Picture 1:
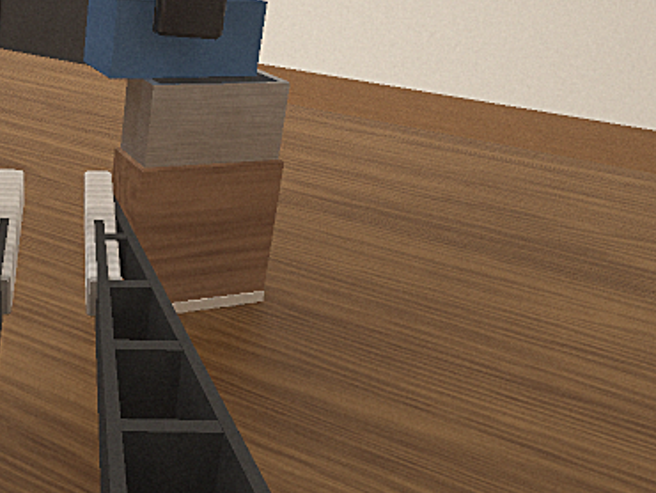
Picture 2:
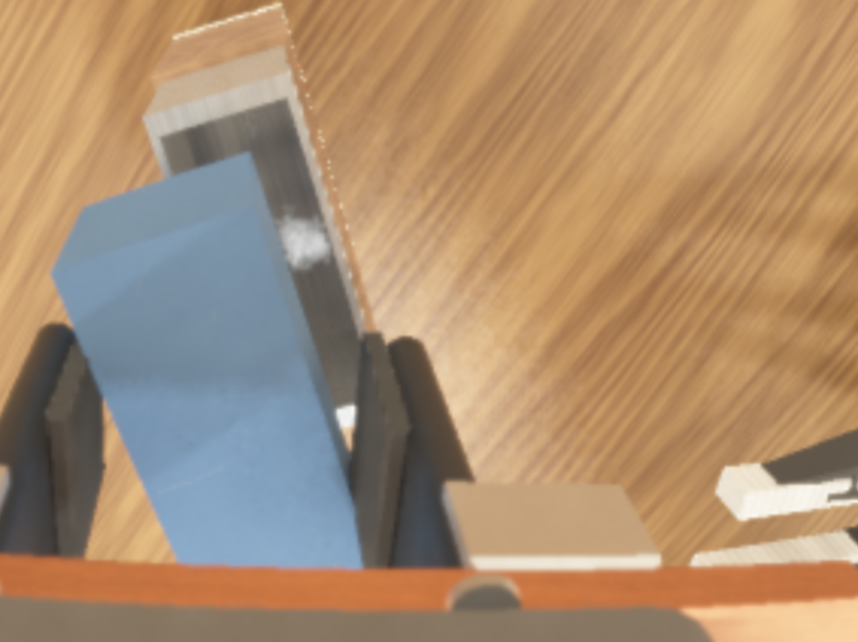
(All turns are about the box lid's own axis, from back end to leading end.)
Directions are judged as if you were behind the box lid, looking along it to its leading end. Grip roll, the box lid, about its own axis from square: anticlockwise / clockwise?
anticlockwise
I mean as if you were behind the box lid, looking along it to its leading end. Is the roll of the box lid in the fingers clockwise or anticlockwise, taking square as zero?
anticlockwise
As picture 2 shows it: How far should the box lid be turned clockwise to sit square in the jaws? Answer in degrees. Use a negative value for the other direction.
21
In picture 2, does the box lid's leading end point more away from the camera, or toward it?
away
